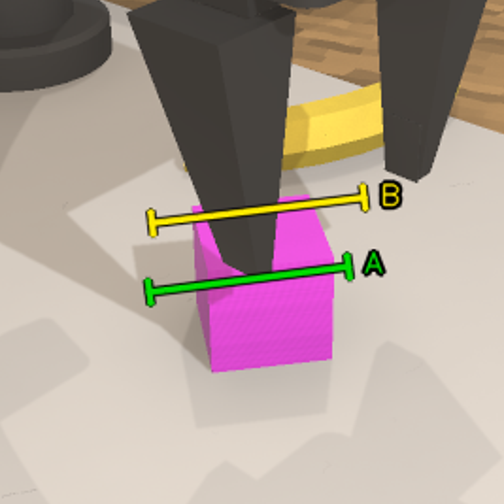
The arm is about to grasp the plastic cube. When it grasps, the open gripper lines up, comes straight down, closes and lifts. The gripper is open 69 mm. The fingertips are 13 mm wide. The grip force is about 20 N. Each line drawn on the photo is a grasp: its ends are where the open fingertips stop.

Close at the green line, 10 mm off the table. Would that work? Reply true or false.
true
